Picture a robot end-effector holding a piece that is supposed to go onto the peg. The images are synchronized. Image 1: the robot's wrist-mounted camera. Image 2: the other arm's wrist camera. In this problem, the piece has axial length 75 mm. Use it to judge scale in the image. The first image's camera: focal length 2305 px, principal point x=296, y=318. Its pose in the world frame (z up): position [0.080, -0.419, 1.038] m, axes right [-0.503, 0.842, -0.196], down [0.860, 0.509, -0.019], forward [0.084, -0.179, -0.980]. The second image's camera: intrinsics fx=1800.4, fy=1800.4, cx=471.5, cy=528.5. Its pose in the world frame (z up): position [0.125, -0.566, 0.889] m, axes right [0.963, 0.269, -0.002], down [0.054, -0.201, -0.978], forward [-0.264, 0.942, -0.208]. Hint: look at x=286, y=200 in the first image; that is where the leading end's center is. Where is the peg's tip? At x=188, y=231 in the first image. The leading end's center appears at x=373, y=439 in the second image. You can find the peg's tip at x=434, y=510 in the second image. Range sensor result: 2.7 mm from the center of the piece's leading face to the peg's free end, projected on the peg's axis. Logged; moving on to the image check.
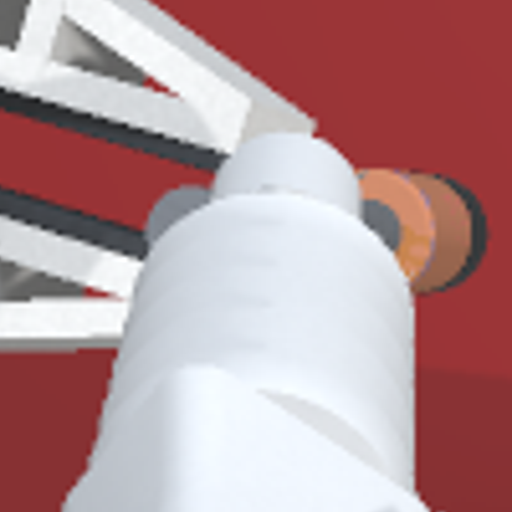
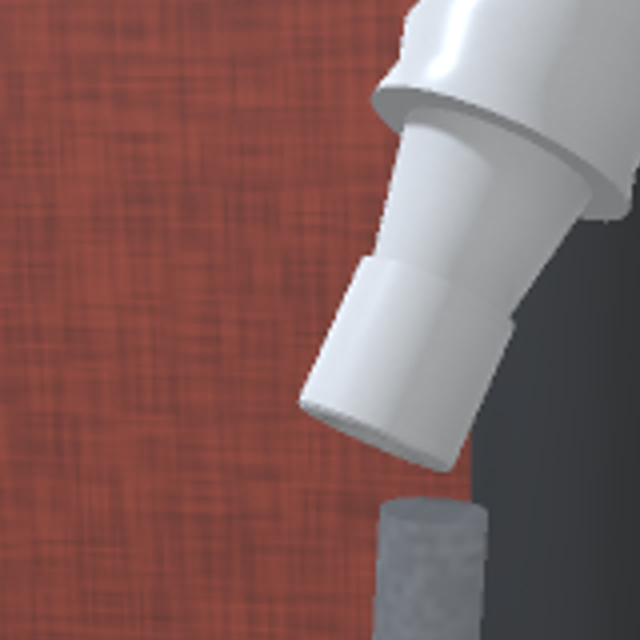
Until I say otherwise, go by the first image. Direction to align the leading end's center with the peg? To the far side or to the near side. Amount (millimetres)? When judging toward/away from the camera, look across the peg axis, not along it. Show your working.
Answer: The first image: leading end at x=286, y=200, peg at x=188, y=231
The second image: leading end at x=373, y=439, peg at x=434, y=510
Let g be the gap along the axis, d the offset away from the first image's camera, and s the offset downward in the first image
s ≈ -2.6 mm
In the first image it looks -7.2 mm out along the axis: 0.3 g + 0.95 d + 0.02 s = -7.2
In the second image it looks 4.4 mm out along the axis: 0.97 g - 0.24 d + 0.05 s = 4.4
Solving: g = 2.6 mm, d = -8.3 mm
=> 8.3 mm to the far side
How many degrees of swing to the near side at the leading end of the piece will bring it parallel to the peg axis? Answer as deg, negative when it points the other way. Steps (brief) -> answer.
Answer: Leading end at x=286, y=200
30 mm back along its center line: x=264, y=387
If it were straight, that would be at x=160, y=192
The difference has a component of 94.7 px to the near side
At about 15.44 px/mm, that's 94.7 / 15.44 = 6.1 mm
Its back end leans asin(6.1 / 30) = 12° that way, so its leading end points to the far side
=> 12
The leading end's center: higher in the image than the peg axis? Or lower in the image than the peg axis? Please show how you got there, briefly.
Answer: Leading end at x=286, y=200, peg at x=188, y=231
Gap along the axis ≈ 2.7 mm
Pushed straight on, it lands at x=295, y=200
Its miss has a component of 34.3 px toward the top of the picture
Scale that way ≈ 13.2 px/mm
Offset = 34.3 / 13.2 = 2.6 mm
=> higher
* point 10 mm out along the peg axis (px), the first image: x=147, y=231
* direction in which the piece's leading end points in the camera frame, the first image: [0.04, -0.44, 0.90]
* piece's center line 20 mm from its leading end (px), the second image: x=494, y=167
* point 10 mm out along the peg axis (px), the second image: x=443, y=352
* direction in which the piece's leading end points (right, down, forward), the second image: [-0.40, 0.91, -0.06]
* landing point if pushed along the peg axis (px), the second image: x=371, y=478
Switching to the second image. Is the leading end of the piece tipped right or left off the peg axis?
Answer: left
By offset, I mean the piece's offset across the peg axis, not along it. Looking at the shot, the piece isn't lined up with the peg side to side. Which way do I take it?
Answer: Right
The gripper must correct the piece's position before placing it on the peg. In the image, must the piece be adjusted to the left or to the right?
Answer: To the right
